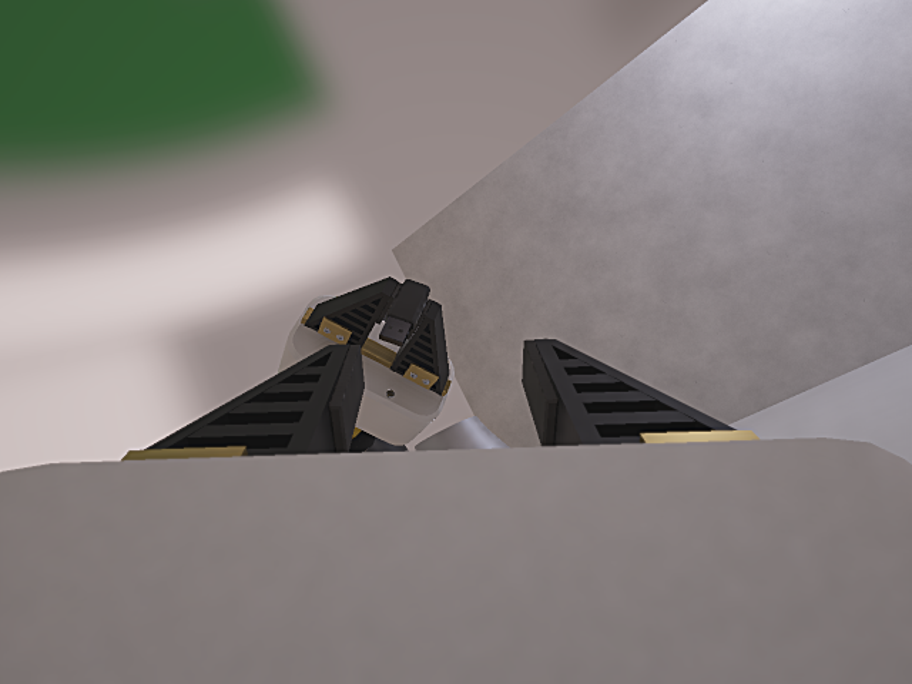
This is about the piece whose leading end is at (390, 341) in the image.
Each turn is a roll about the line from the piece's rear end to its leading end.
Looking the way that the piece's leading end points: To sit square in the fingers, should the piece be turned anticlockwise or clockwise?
Anticlockwise
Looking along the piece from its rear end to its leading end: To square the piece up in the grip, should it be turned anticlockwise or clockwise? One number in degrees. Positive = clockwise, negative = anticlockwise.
-15.4
